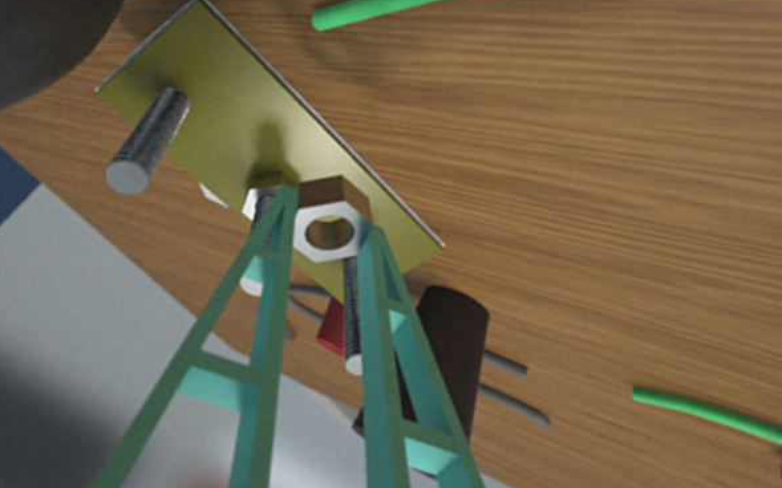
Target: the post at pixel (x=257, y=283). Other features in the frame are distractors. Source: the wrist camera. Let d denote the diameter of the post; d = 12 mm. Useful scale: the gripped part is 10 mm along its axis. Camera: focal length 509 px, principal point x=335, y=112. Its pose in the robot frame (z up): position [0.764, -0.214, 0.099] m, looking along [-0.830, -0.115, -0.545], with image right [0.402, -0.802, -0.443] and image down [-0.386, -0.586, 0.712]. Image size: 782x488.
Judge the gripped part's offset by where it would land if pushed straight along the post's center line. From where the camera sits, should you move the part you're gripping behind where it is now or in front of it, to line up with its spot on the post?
Behind
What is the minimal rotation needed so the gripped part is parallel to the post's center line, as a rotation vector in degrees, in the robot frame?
[-5, 2, 4]
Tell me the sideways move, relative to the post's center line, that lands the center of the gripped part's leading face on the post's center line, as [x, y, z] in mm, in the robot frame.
[-36.2, -3.5, 23.6]
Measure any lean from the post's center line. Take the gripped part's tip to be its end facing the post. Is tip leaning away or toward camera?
toward
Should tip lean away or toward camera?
away
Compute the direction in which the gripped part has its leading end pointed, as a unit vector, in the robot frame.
[-0.51, 0.28, -0.82]
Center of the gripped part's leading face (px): x=327, y=204
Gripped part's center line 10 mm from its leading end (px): x=329, y=232
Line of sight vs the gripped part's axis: 44°
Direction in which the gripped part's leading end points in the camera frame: [-0.07, -0.55, 0.83]
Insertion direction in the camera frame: [0.00, -0.47, 0.88]
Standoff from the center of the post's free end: 8.0 mm
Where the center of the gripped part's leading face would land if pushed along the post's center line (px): x=327, y=186
